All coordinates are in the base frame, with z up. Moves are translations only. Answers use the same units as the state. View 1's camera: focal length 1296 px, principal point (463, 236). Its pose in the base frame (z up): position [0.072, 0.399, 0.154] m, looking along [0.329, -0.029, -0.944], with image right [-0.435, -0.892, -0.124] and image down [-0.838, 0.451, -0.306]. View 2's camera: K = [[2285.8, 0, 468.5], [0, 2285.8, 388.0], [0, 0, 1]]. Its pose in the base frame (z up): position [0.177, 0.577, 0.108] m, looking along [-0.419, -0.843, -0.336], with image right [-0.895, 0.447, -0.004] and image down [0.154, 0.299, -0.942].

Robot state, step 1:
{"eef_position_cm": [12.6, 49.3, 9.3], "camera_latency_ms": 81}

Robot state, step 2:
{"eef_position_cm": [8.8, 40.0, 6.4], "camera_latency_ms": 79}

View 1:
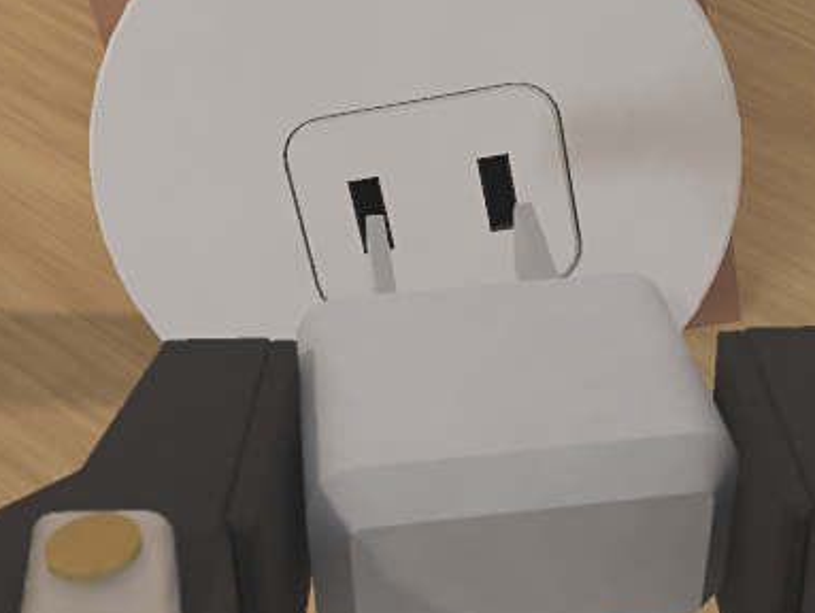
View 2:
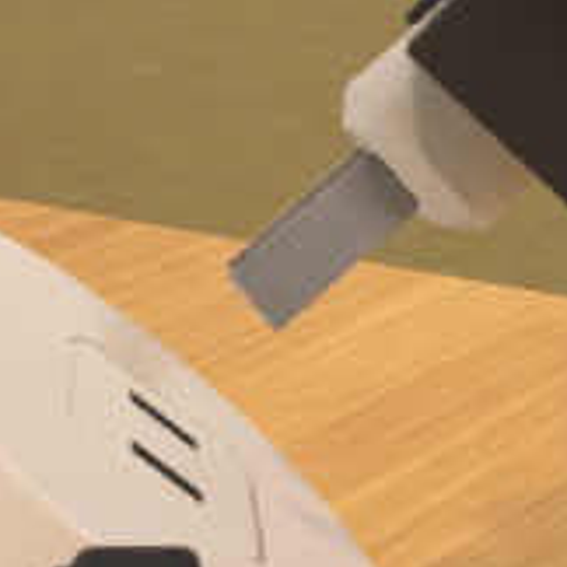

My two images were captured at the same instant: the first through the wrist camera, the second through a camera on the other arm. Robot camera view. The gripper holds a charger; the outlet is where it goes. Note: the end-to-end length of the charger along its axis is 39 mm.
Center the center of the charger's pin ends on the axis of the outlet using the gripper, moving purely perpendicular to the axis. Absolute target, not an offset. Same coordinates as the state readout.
[8.7, 40.3, 6.2]
